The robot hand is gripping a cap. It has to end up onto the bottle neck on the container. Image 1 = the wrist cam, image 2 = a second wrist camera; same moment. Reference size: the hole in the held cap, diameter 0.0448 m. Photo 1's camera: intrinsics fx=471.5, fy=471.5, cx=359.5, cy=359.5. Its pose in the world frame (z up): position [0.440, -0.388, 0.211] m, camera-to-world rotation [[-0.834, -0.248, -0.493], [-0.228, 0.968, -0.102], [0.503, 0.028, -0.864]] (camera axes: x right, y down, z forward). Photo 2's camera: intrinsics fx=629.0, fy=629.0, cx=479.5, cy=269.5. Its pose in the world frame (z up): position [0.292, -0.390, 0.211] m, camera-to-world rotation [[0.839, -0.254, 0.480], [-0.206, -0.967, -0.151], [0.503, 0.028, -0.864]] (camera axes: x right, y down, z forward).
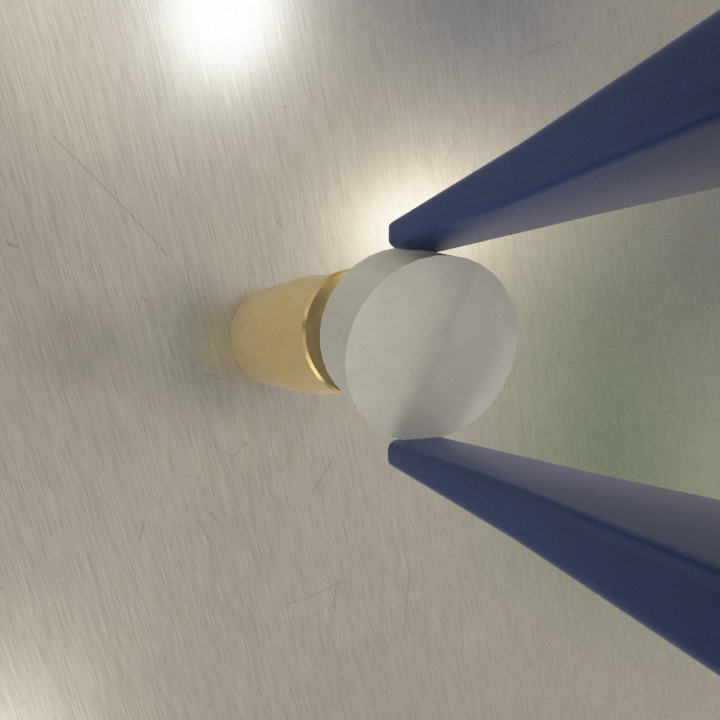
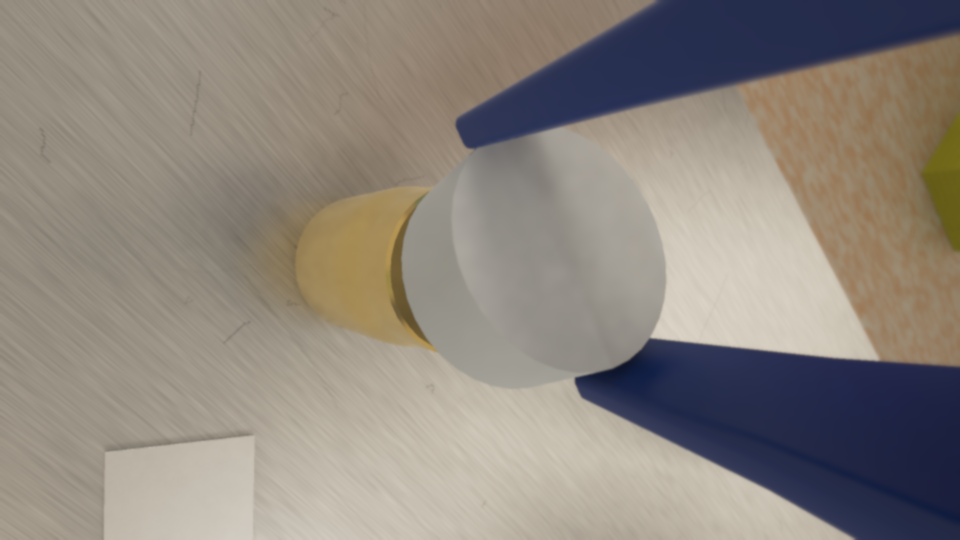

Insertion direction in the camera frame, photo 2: [-0.50, -0.03, 0.86]
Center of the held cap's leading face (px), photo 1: (399, 331)
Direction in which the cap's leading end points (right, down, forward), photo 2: [-0.48, 0.28, 0.83]
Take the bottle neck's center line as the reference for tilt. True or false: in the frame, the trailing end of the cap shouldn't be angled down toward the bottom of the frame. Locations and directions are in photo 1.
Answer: True
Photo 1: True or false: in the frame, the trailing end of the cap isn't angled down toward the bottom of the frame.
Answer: False
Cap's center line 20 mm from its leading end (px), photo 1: (431, 350)
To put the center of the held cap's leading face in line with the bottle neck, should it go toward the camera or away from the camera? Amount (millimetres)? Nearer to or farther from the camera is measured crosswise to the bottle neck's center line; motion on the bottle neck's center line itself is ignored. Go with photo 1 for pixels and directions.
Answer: Toward, 1 mm
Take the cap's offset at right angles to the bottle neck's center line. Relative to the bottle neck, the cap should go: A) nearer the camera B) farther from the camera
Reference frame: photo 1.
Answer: A
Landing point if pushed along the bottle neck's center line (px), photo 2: (464, 272)
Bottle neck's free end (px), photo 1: (362, 333)
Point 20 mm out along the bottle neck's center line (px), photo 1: (397, 331)
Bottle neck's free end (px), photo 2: (469, 269)
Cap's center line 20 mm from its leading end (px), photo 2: (560, 246)
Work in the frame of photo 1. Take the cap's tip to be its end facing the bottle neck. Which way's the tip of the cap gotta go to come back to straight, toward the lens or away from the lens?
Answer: Toward
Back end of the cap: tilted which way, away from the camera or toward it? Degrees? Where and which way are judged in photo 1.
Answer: Toward the camera, 10°
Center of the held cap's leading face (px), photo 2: (506, 275)
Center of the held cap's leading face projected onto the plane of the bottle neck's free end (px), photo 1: (366, 333)
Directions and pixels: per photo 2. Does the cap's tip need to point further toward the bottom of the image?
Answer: No
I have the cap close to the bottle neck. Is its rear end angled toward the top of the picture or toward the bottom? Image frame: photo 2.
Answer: Top
